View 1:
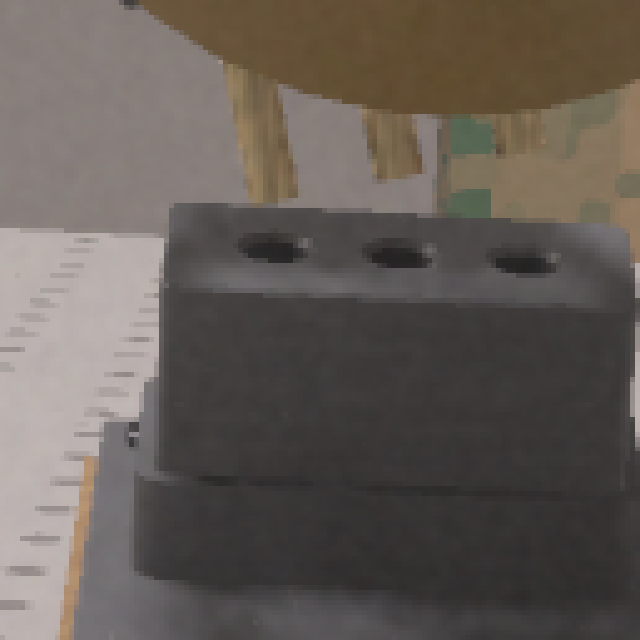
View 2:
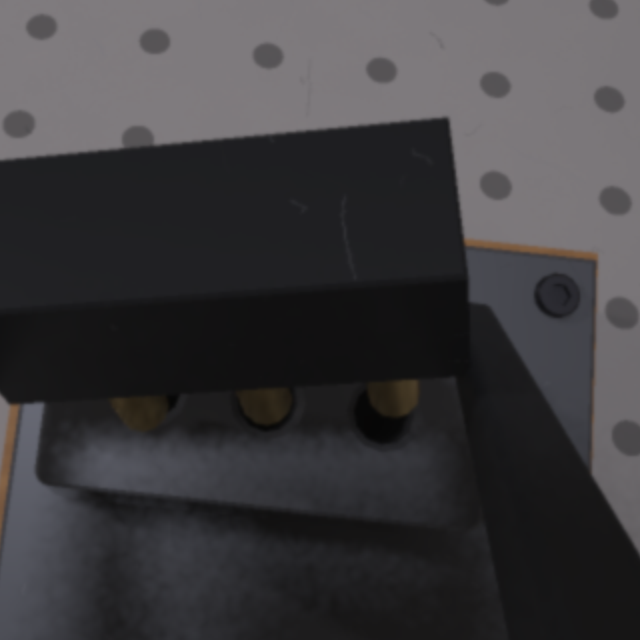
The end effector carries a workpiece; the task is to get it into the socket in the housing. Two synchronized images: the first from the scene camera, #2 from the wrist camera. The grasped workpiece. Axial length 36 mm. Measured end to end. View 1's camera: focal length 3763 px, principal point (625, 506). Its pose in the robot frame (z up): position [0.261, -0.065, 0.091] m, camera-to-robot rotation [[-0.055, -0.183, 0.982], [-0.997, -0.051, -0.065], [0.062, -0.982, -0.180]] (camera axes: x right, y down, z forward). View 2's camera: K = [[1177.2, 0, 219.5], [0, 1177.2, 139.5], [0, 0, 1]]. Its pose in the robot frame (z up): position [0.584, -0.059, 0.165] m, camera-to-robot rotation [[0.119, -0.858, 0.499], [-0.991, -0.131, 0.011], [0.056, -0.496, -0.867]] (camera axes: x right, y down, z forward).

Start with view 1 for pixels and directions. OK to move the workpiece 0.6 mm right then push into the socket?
Not yet. Swing the workpiece's rear end 14 degrees right and 18 degrees to the near side, pivoting on its leading end. Roll it 7 degrees clockwise, as seen from its rear end. Then make that move, and guide it straight in.
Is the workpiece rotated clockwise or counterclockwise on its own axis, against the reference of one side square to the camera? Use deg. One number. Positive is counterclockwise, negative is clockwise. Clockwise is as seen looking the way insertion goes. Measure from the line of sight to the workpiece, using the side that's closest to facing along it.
6
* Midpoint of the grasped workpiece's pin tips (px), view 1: (399, 176)
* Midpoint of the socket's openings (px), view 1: (400, 253)
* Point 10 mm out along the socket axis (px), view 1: (406, 156)
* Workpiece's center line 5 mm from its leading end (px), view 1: (389, 125)
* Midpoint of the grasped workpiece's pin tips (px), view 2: (267, 400)
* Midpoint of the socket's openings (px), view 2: (267, 400)
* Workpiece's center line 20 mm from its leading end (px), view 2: (230, 310)
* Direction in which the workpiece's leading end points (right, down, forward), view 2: [0.18, 0.55, 0.82]
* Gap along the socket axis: 8.0 mm
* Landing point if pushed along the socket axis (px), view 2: (261, 402)
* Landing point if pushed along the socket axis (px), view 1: (394, 254)
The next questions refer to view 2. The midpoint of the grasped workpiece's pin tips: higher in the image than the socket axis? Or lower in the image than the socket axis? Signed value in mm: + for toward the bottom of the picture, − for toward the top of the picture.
0.2
